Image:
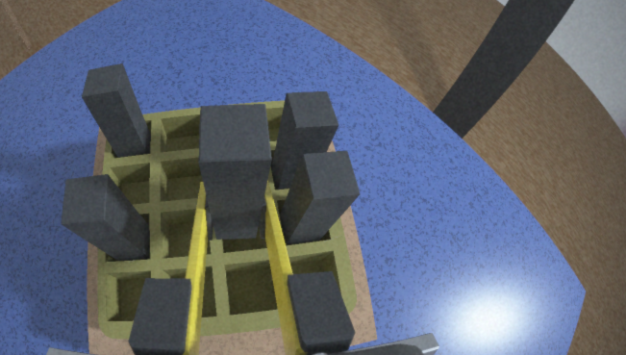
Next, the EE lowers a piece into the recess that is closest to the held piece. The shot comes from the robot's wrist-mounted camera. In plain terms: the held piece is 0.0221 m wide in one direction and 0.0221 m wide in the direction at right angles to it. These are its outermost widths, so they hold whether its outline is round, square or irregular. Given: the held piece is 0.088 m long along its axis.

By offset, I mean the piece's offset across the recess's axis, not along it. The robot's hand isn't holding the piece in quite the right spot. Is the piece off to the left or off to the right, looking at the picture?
It's off to the left.

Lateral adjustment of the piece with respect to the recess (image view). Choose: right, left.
Right

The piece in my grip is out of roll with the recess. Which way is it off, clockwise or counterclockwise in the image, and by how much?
Clockwise, by 4°.

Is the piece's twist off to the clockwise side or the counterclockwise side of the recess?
clockwise

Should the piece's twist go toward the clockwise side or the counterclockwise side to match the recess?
counterclockwise
